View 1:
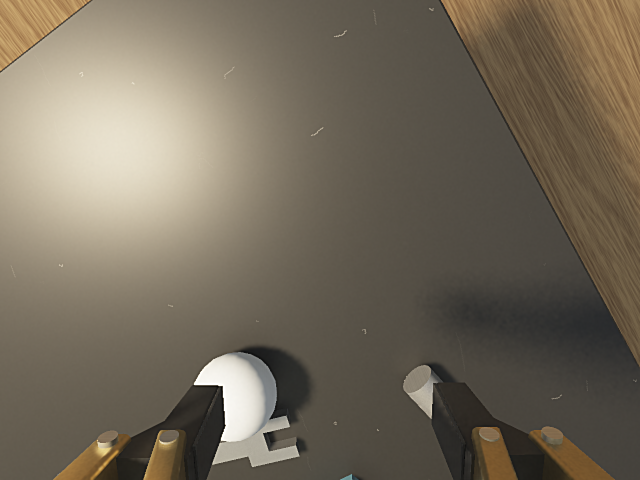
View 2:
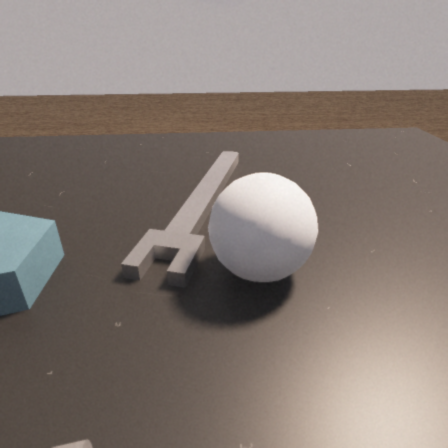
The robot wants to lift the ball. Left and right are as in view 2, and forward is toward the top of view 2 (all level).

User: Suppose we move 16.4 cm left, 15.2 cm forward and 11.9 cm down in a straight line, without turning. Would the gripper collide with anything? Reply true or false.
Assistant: false
